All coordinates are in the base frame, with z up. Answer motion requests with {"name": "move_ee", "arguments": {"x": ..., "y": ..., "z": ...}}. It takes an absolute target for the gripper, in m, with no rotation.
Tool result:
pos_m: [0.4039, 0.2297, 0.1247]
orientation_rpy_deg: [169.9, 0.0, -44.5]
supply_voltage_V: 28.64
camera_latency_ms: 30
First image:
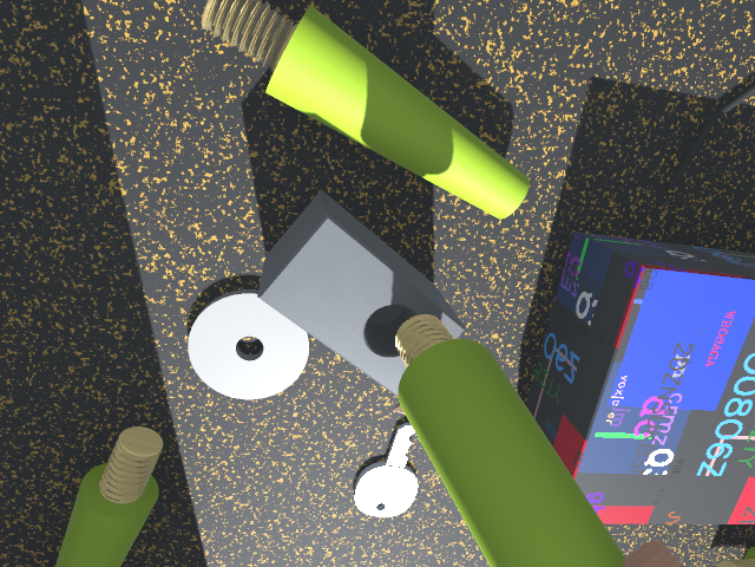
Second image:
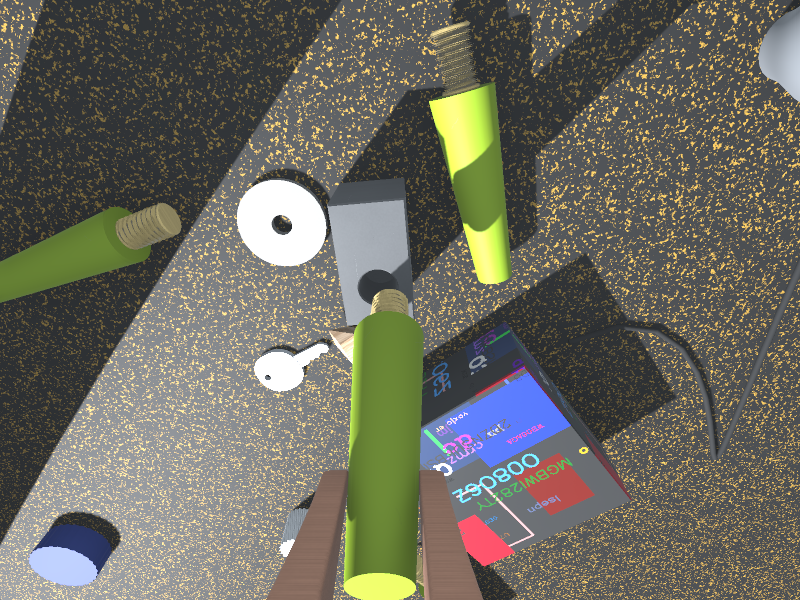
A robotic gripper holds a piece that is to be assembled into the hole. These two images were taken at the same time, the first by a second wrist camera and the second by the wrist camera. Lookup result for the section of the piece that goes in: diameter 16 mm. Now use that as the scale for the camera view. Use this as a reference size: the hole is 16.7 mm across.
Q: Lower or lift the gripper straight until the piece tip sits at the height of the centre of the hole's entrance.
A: {"name": "move_ee", "arguments": {"x": 0.4039, "y": 0.2297, "z": 0.1213}}
